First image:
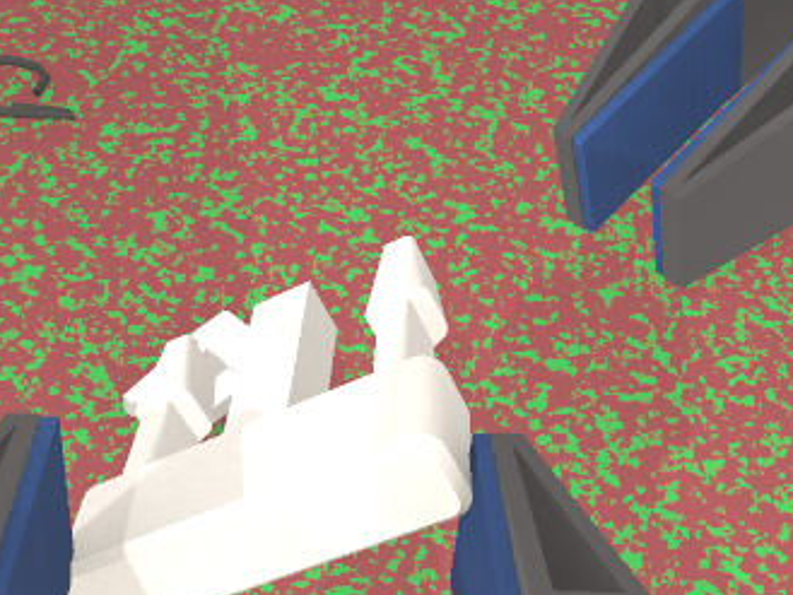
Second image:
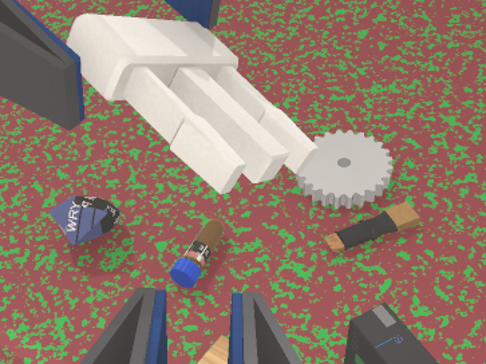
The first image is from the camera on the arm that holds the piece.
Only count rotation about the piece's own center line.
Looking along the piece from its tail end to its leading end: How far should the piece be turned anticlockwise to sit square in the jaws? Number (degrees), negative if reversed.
-30.9
